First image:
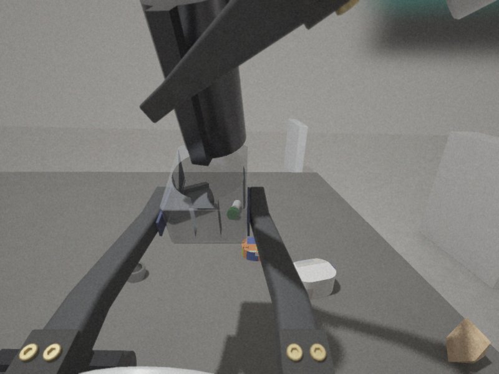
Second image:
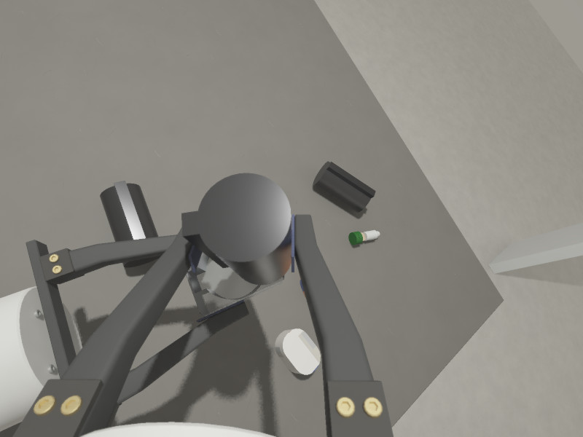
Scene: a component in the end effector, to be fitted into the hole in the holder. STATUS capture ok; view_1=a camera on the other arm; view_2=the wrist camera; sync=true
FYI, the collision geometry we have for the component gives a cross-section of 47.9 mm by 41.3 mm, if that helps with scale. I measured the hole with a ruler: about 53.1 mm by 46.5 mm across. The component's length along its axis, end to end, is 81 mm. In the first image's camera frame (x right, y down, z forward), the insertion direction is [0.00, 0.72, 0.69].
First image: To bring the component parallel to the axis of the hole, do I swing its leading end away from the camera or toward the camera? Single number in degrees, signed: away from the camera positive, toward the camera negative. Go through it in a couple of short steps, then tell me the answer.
If it were straight, the component would be seen about 56° from end-on
It's seen about 55° from end-on
Its back end leans 56 - 55 = 1° toward the camera, so its leading end points away from the camera
Answer: -1
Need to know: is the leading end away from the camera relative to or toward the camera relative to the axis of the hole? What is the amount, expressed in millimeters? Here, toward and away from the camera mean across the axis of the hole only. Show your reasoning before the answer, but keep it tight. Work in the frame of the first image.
Leading end at (215, 138), hole at (208, 173)
Gap along the axis ≈ 11.4 mm
Pushed straight in, it lands at (217, 152)
Its miss has a component of 20.1 px away from the camera
Scale that way ≈ 0.94 px/mm
Offset = 20.1 / 0.94 = 21.4 mm
Answer: Away, 21.4 mm
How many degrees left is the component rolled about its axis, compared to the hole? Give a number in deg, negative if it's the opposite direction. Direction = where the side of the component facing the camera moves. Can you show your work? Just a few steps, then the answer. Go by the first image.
Across its leading end, its midline runs from (187, 135) to (244, 141)
Matched to the hole, that would run from (185, 140) to (246, 136)
So it's rolled about 15° left
Answer: 15
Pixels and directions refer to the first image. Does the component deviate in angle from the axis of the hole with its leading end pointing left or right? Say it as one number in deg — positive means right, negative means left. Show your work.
Leading end at (215, 138)
50 mm back along its center line: (199, 62)
If it were straight, that would be at (207, 60)
The difference has a component of 8.0 px left
At about 1.87 px/mm, that's 8.0 / 1.87 = 4.3 mm
Its back end leans asin(4.3 / 50) = 5° that way, so its leading end points right
Answer: 5
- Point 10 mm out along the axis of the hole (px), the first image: (207, 160)
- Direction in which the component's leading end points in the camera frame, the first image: [0.08, 0.69, 0.72]
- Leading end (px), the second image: (262, 254)
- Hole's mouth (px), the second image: (231, 265)
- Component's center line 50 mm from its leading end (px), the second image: (252, 234)
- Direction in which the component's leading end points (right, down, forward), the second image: [0.01, 0.32, 0.95]
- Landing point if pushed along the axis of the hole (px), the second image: (262, 256)
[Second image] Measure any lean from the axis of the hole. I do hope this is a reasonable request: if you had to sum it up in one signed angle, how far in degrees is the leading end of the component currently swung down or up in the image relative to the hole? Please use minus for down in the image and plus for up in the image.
-3°
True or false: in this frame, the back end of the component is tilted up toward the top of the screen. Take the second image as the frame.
True
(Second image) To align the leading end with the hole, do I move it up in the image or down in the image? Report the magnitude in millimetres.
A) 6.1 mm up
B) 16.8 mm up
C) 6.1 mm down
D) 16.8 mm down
C
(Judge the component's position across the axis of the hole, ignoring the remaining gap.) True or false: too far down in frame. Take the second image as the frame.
False
